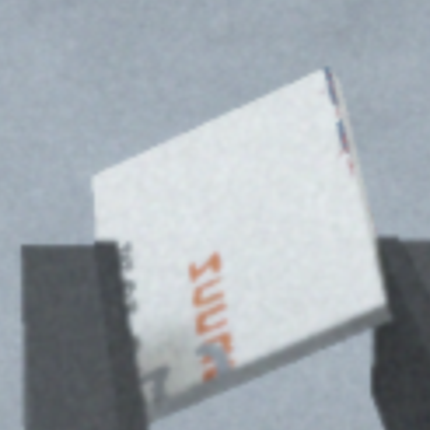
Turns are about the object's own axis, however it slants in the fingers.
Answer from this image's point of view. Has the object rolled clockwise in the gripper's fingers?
No
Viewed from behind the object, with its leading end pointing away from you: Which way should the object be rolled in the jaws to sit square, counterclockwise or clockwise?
Clockwise
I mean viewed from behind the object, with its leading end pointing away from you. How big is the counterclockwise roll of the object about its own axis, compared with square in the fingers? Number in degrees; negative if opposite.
30
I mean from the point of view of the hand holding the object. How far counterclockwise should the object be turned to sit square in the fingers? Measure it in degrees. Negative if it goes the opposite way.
-30
